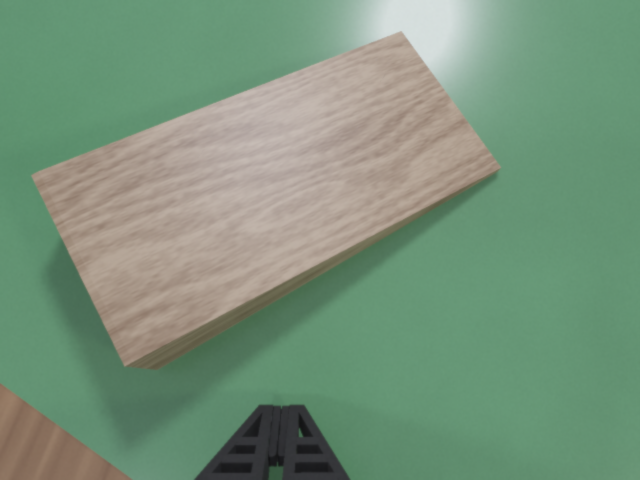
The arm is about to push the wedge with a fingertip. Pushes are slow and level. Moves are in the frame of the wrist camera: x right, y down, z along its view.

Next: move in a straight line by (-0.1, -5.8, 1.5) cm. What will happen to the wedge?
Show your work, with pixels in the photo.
The push goes from (281, 410) to (283, 191).
In the photo, it goes mostly up.
The center of mass is at (239, 204).
The push's line passes right of the center of mass.
Pushing up, right of the center of mass, turns it counterclockwise.
Answer: It slides, and turns counterclockwise by about 20° (seen from above).
